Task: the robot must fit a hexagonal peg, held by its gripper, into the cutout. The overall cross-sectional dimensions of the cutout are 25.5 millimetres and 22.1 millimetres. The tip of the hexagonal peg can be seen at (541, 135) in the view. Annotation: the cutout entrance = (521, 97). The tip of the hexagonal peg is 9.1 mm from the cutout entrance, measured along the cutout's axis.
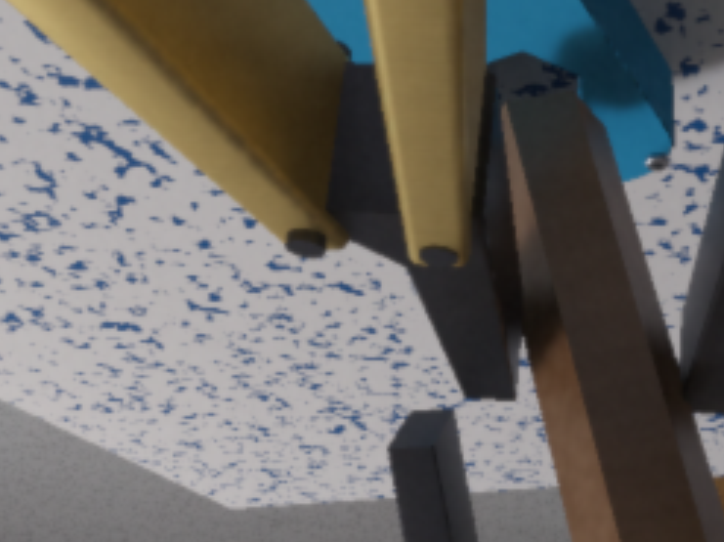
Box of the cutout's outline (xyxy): [462, 55, 580, 135]
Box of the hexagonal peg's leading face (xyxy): [483, 91, 597, 176]
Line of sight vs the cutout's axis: 53.5°
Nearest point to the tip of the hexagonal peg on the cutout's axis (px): (521, 138)
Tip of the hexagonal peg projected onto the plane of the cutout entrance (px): (541, 94)

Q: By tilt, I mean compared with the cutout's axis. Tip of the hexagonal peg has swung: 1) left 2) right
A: 1

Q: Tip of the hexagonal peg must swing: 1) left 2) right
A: 2

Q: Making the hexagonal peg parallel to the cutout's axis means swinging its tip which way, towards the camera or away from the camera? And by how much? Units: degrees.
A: 8.0° towards

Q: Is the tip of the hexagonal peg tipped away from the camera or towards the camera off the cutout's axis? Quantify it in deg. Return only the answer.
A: 8.0° away
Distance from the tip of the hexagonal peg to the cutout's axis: 3.9 mm
